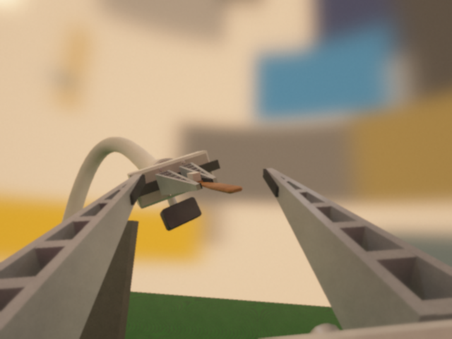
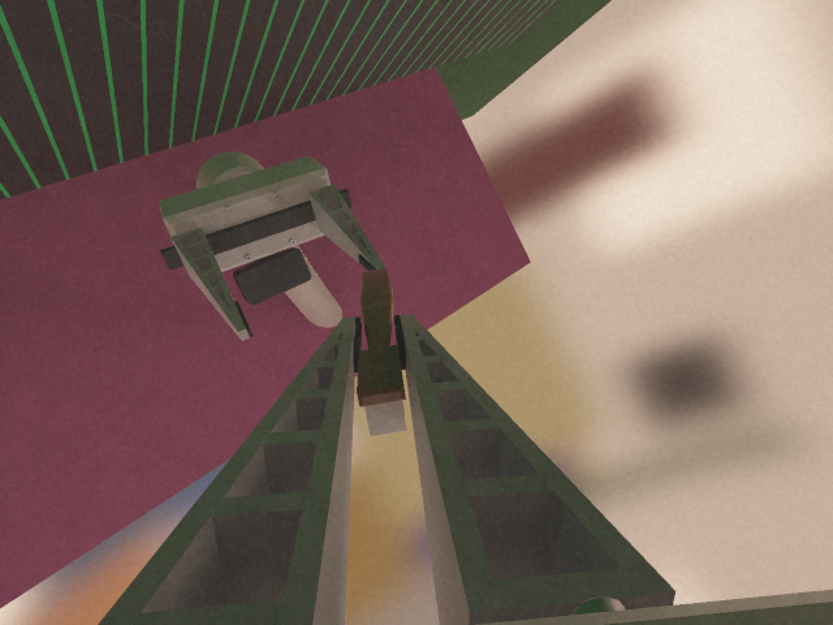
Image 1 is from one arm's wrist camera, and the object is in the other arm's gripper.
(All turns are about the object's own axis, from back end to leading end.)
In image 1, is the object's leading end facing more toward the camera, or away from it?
Toward
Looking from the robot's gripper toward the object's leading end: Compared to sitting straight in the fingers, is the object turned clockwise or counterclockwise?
Counterclockwise
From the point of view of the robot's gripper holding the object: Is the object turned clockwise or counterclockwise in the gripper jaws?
Counterclockwise
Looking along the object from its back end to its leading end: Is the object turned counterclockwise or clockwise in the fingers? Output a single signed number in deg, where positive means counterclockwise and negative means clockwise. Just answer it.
+7
